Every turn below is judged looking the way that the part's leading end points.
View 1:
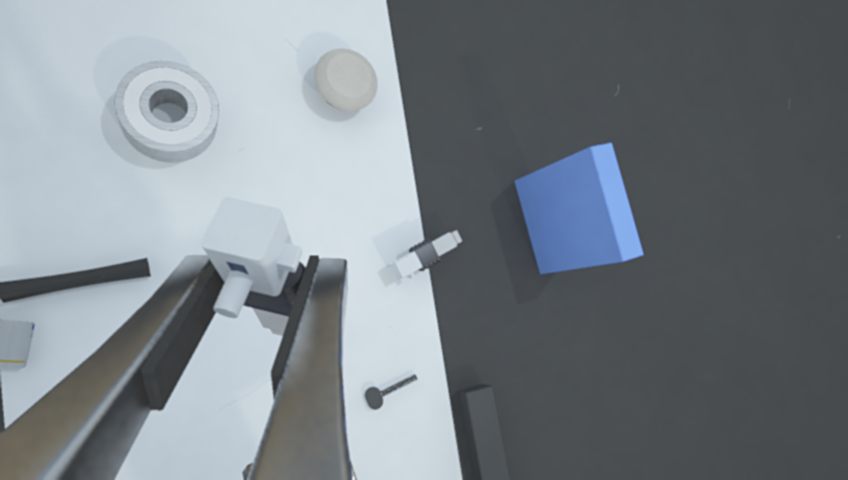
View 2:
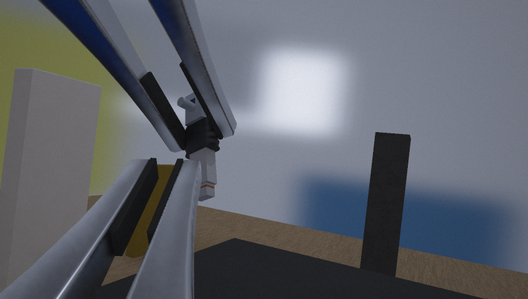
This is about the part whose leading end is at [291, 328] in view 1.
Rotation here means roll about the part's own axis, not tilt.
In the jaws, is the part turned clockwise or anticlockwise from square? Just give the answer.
Clockwise
